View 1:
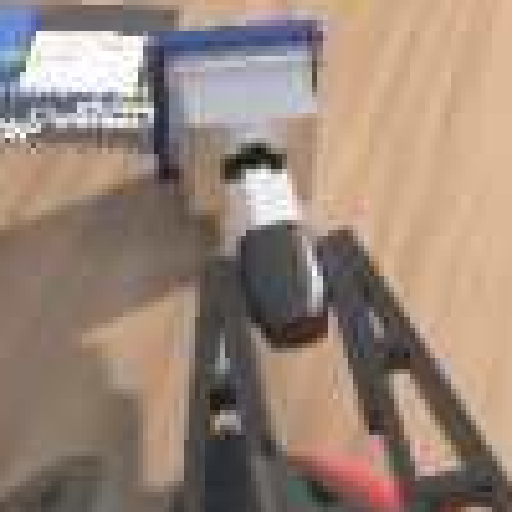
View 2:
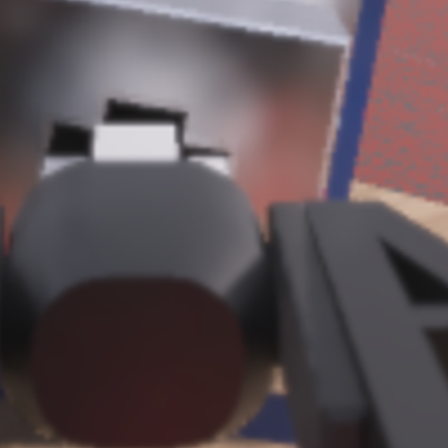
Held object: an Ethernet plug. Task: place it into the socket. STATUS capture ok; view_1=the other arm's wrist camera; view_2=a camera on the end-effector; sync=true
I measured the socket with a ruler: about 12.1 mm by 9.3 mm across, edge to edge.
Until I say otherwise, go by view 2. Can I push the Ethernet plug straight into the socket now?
Not yet. Twist the Ethernet plug 10.4° clockwise, as seen from its rear end. Then slide it straight in.
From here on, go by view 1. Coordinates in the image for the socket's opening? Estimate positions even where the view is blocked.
[253, 165]
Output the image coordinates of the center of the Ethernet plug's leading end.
[259, 187]
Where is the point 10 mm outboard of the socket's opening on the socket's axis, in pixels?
[262, 201]
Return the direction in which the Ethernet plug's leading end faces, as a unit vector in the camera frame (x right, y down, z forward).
[-0.15, -0.80, 0.59]
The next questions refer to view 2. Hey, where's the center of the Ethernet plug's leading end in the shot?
[135, 208]
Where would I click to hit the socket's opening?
[132, 187]
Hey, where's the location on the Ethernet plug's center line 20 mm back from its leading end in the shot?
[136, 284]
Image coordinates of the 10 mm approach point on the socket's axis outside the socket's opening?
[133, 220]
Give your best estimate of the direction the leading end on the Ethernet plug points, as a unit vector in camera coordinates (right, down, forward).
[-0.02, -0.13, 0.99]
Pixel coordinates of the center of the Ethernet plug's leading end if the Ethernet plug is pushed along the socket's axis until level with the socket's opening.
[135, 187]
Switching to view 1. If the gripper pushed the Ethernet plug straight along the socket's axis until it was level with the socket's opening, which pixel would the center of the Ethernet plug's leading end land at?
[254, 165]
